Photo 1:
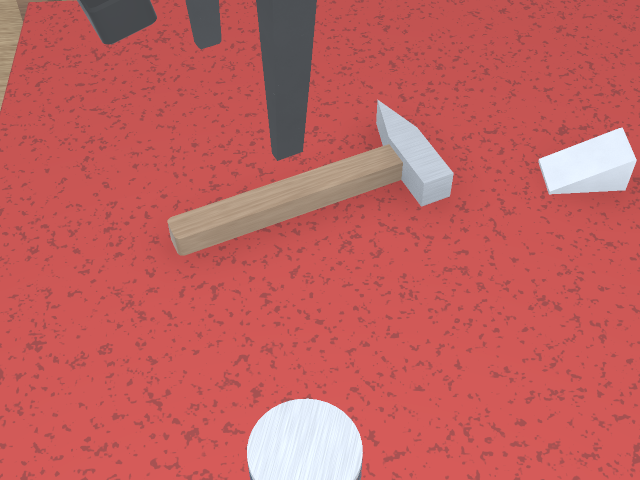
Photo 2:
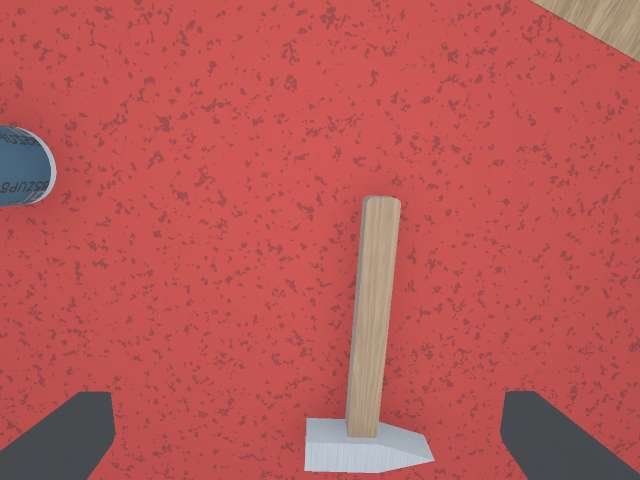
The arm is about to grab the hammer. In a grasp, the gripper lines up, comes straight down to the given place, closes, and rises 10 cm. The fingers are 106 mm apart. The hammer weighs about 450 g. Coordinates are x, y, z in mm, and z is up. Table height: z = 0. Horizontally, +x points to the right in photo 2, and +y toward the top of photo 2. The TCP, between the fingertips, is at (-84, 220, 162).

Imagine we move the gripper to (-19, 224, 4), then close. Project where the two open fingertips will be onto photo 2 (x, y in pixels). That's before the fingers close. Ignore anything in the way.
(327, 254) and (470, 255)

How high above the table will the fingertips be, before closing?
4 mm

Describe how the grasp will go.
It swings in the fingers, since they grip too far from its center of mass.

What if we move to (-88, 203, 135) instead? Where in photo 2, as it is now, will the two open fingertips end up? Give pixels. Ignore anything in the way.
(151, 400) and (443, 399)

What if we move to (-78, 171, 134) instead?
(187, 473) and (462, 472)

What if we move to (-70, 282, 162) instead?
(140, 174) and (586, 181)
